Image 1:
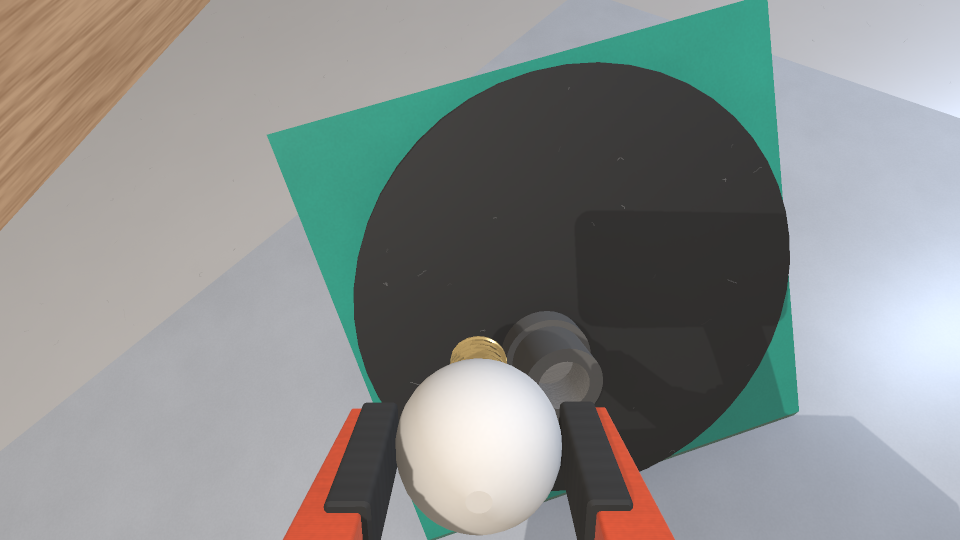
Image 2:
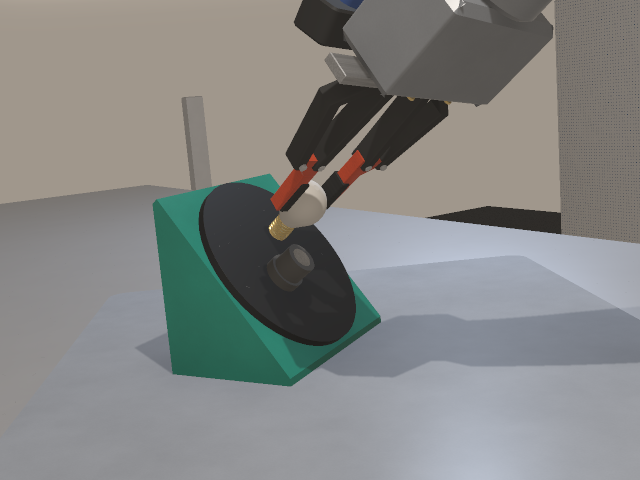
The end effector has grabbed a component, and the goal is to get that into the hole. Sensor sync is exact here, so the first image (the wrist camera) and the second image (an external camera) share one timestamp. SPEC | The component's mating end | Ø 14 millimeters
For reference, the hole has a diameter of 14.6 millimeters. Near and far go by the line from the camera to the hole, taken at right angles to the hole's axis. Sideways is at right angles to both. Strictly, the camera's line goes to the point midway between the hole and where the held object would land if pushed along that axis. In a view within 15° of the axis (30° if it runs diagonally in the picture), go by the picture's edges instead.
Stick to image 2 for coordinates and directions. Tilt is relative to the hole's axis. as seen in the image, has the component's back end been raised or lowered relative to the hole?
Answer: it's been raised.
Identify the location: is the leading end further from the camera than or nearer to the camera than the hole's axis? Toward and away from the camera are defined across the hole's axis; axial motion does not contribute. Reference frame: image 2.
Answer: nearer
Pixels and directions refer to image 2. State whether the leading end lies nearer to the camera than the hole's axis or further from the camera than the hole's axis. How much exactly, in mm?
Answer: 16.1 mm nearer
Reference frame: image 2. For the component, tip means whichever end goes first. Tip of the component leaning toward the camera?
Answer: No
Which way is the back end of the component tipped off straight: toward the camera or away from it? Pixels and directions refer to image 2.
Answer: The back end is tipped toward the camera.
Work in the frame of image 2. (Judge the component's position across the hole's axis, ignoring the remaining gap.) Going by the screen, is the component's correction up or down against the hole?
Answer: The correction is down on the screen.
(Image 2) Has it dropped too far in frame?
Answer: No
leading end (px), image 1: (478, 360)
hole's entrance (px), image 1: (564, 385)
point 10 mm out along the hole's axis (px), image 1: (576, 405)
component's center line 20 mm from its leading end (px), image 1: (478, 406)
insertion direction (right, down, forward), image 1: [-0.16, -0.28, 0.95]
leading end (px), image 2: (277, 232)
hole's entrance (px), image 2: (301, 257)
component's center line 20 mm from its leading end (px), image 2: (293, 213)
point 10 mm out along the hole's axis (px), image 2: (311, 248)
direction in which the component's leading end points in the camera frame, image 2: [-0.56, 0.59, 0.58]
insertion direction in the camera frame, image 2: [-0.65, 0.59, 0.47]
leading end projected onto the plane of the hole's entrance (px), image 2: (269, 240)
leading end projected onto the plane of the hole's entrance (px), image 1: (473, 345)
